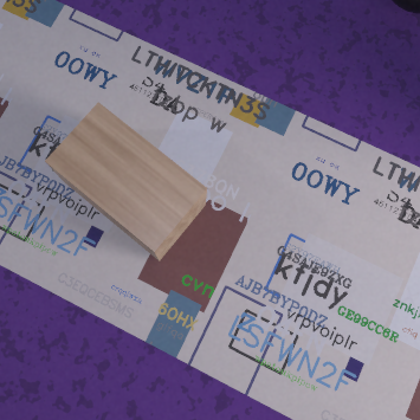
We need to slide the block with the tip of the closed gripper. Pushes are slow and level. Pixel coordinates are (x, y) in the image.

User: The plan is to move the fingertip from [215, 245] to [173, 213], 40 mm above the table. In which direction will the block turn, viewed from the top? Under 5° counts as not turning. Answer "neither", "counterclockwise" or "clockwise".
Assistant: neither
